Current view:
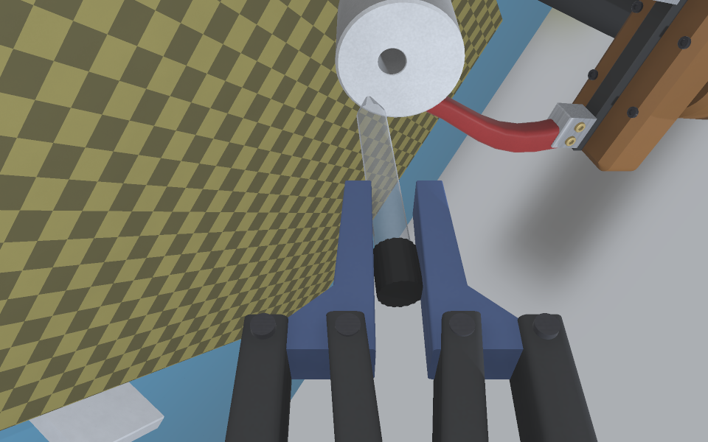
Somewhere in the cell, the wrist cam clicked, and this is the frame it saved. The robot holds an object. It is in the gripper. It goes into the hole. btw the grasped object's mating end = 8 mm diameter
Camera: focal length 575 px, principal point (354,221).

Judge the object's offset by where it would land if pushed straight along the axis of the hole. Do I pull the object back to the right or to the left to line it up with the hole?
right
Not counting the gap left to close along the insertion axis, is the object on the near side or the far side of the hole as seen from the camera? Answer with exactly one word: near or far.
near
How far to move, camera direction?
2.1 mm away from the camera.
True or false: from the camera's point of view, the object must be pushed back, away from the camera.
True
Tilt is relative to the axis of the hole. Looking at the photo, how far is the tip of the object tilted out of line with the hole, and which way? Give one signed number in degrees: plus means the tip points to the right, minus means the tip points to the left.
-4°
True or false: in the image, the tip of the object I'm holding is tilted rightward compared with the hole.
False
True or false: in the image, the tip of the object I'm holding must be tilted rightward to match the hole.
True
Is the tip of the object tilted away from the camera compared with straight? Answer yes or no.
no
